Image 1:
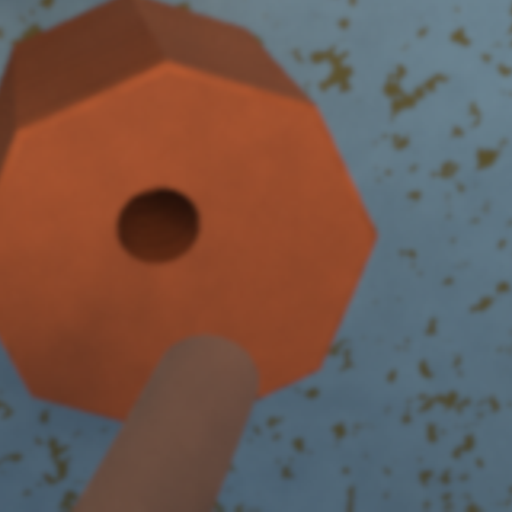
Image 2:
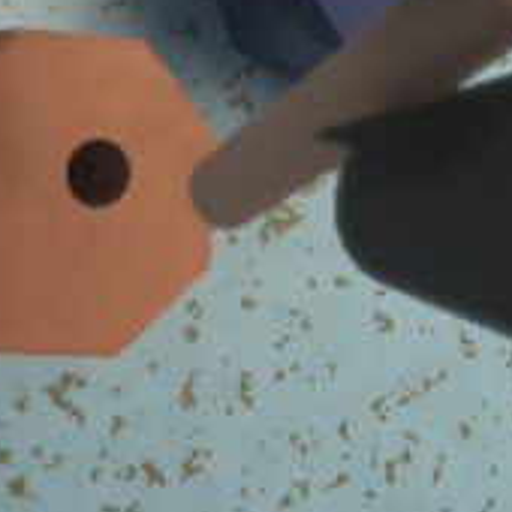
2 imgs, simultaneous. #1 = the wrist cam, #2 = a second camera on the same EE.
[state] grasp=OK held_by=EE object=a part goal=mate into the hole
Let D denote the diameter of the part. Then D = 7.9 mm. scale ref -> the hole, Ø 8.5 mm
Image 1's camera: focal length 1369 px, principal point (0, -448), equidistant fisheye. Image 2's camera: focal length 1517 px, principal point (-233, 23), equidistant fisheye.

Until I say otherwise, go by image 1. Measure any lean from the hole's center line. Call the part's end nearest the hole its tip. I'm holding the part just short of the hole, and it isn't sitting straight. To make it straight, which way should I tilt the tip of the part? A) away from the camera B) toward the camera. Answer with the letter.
B
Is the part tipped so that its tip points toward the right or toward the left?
Its tip points toward the right.
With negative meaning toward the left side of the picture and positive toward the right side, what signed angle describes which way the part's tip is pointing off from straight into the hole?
+17°
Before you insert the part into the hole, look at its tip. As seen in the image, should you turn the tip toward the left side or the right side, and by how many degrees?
The left side, 17 degrees
